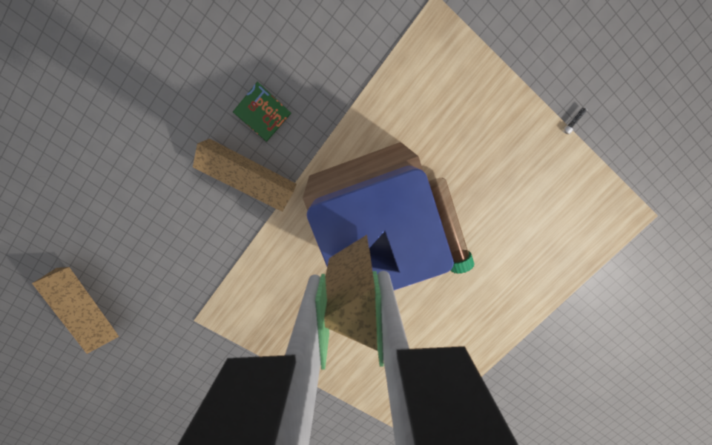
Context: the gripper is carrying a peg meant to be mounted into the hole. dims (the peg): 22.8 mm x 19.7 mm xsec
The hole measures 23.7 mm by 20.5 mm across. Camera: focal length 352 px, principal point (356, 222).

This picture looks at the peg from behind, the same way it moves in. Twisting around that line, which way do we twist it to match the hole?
Counterclockwise.
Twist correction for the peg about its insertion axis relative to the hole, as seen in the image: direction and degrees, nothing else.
counterclockwise 17°
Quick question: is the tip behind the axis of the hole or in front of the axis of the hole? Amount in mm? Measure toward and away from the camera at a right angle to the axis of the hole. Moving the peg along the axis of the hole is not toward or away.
3 mm in front
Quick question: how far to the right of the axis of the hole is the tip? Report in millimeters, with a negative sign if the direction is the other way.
-12
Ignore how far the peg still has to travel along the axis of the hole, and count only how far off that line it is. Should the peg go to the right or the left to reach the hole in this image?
The right
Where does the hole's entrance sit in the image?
(379, 256)
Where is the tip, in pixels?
(355, 256)
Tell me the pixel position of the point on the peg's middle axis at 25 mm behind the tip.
(355, 275)
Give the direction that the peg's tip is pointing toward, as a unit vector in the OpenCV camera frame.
[-0.01, -0.23, 0.97]
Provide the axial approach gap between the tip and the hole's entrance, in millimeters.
4
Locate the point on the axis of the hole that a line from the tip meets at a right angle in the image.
(380, 258)
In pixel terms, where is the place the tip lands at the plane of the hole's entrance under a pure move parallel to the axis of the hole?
(354, 254)
